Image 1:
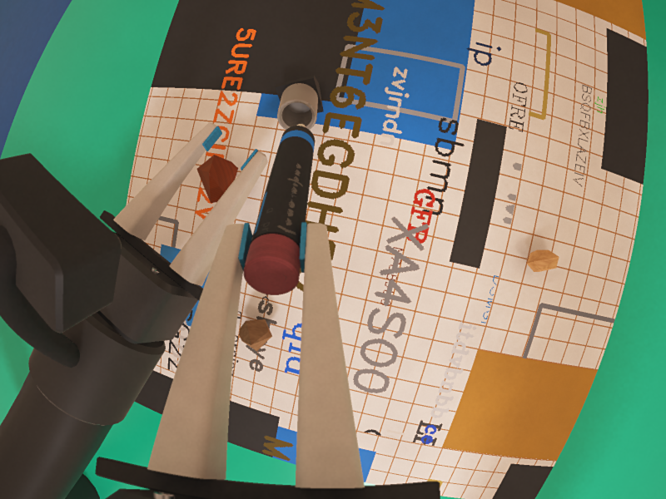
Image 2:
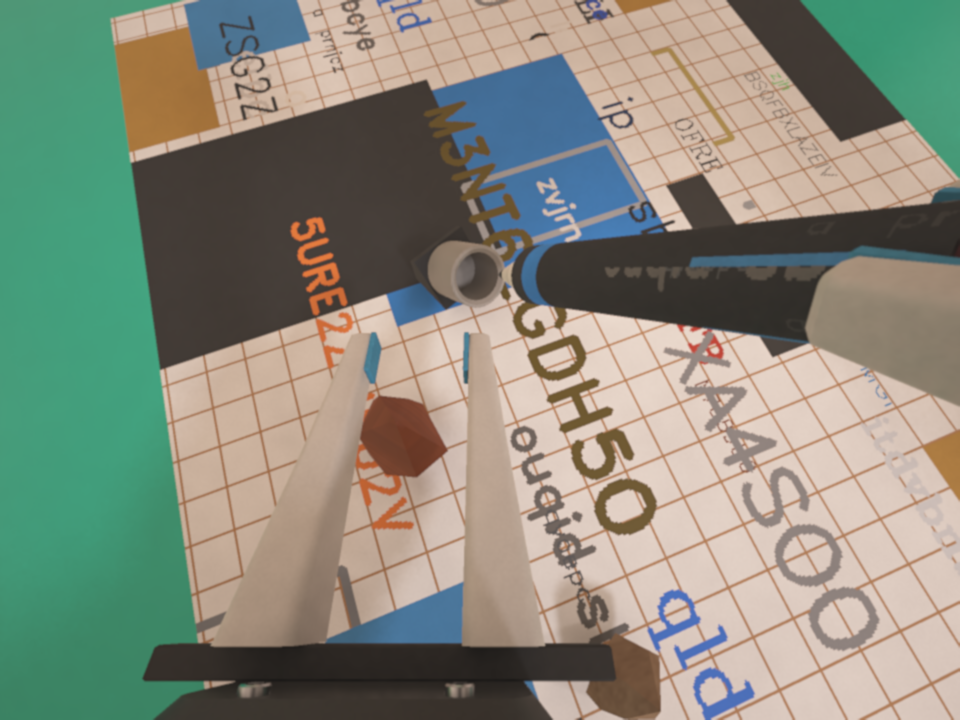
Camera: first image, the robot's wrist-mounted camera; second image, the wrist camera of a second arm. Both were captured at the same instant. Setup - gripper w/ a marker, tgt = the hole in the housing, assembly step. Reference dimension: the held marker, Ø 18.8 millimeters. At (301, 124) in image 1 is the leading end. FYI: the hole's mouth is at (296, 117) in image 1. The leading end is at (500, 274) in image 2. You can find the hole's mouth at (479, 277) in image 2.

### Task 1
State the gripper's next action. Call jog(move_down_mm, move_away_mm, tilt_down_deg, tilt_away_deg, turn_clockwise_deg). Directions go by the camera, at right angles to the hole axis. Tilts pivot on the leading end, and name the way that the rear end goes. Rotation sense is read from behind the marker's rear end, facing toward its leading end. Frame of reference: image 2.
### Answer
jog(3.2, -2.5, 6, 5, 0)

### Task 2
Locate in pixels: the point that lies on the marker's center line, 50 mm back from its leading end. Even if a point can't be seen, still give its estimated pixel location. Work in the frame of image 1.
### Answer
(293, 162)

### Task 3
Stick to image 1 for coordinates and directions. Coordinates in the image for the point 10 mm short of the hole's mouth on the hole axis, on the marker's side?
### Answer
(295, 124)

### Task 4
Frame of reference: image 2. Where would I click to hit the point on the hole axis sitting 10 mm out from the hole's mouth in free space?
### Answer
(491, 280)

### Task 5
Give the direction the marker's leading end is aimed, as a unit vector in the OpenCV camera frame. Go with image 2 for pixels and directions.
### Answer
[-0.42, -0.21, 0.88]

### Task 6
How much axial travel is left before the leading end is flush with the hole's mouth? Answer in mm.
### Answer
11 mm

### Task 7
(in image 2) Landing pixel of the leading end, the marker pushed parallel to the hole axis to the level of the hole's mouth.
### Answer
(486, 270)

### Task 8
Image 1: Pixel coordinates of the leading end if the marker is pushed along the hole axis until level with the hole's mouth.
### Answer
(302, 115)
